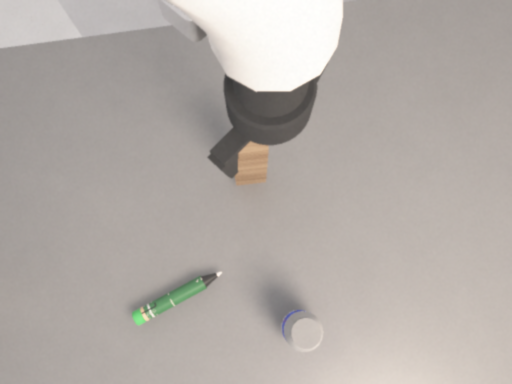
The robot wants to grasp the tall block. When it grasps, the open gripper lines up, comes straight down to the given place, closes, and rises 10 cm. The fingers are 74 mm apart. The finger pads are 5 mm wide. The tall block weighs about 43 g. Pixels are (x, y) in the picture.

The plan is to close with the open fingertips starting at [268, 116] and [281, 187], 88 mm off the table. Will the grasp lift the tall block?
No
